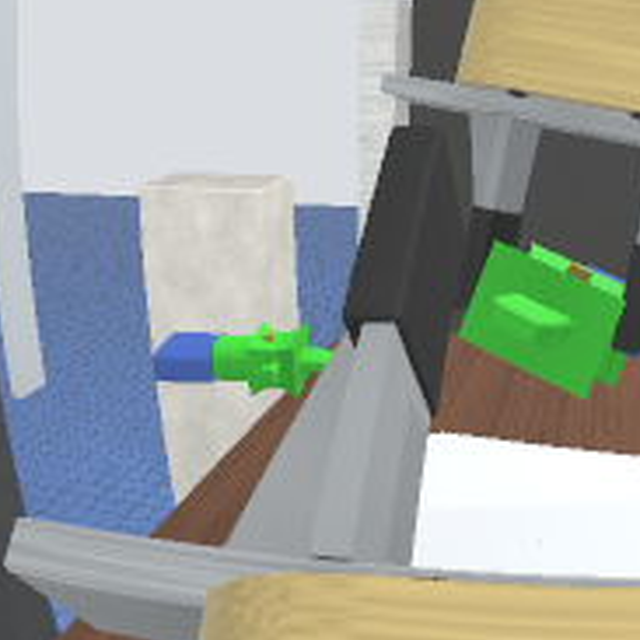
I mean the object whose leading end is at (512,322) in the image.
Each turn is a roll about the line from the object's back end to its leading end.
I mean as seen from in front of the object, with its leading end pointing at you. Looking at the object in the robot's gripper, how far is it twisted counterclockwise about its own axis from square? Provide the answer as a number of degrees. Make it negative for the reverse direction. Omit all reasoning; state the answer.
-11
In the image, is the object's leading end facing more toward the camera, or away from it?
Toward
